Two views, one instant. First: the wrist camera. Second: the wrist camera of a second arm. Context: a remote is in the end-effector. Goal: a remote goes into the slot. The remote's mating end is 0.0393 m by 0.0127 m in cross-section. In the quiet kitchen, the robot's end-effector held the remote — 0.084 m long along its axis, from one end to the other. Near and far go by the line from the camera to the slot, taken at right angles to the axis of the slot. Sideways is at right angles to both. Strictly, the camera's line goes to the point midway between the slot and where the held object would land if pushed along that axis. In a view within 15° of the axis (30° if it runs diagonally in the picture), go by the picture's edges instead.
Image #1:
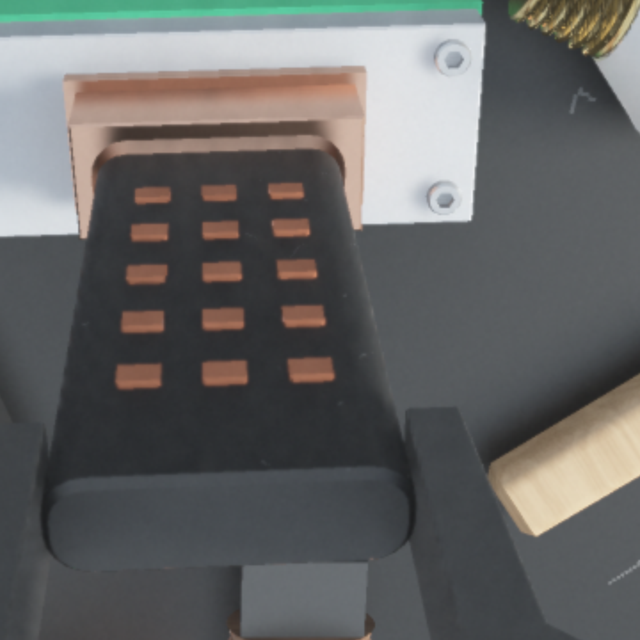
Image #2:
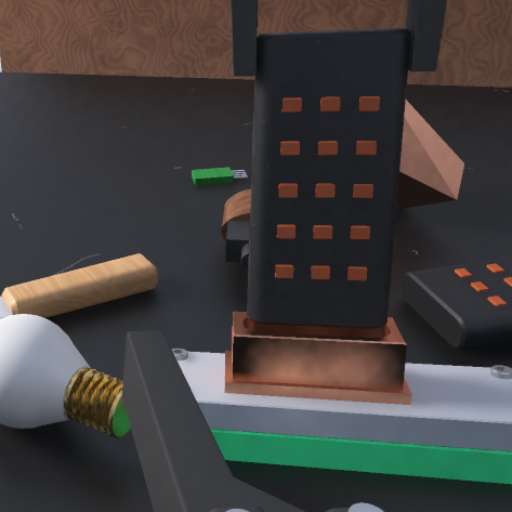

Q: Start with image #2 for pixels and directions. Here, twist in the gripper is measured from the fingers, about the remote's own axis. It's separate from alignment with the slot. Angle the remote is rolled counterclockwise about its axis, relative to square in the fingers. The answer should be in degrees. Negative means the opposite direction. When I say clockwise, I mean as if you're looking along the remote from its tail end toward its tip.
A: 0.0

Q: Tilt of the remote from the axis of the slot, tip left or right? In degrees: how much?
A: 0.0°

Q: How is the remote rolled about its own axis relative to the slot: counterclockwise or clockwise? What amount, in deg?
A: 0.0°
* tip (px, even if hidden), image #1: (219, 185)
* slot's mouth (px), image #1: (218, 179)
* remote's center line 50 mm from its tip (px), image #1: (224, 351)
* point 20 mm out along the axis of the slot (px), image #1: (220, 236)
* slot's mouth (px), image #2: (314, 326)
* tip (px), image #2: (315, 319)
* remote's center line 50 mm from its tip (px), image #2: (324, 154)
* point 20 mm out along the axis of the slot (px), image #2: (318, 262)
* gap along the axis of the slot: 2.0 mm
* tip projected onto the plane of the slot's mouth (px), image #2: (314, 326)
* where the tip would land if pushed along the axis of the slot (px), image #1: (218, 179)
